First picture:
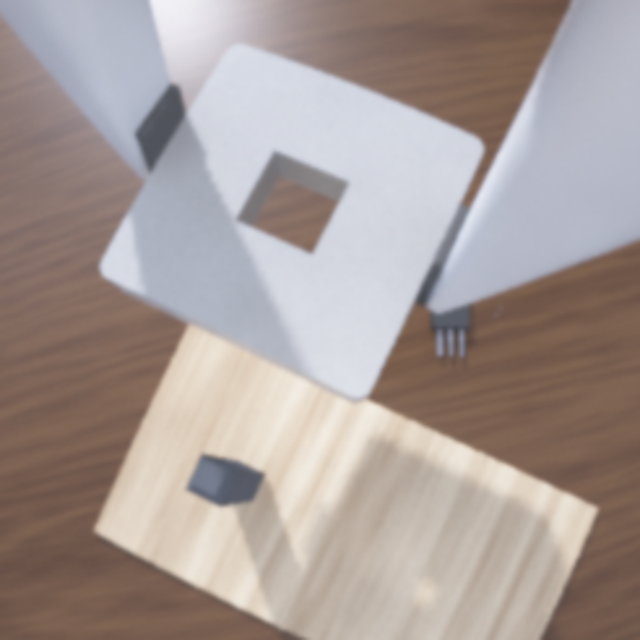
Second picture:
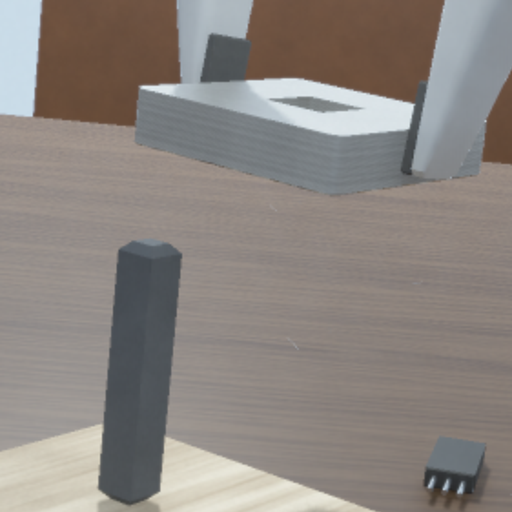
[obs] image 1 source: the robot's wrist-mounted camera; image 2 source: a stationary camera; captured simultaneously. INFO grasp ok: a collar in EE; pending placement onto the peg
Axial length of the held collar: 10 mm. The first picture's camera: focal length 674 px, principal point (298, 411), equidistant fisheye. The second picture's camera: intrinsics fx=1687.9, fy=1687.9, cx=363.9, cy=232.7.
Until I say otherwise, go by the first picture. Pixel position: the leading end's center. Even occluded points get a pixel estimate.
(297, 223)
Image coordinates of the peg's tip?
(209, 480)
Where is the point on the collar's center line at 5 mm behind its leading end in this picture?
(295, 212)
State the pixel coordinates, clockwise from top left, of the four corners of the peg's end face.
(203, 464), (224, 474), (214, 496), (193, 485)
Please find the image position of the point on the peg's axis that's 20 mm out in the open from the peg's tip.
(178, 479)
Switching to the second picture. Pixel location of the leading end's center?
(309, 159)
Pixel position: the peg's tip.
(151, 242)
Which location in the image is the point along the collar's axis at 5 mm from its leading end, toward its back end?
(312, 130)
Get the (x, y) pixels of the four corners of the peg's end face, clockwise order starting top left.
(132, 240), (150, 238), (169, 243), (152, 246)
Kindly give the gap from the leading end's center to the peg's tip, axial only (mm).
9.5
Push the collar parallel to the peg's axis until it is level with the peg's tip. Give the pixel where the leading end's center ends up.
(303, 212)
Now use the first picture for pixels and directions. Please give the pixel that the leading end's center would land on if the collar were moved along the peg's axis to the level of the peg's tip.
(301, 243)
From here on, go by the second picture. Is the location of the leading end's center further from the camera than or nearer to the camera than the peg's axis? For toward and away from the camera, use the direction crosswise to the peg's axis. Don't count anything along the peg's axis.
Further
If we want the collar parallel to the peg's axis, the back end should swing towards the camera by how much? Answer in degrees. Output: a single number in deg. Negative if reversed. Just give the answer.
-1
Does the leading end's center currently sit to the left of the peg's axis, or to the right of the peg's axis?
Right
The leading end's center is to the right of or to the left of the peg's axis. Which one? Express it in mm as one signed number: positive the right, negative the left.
23.9
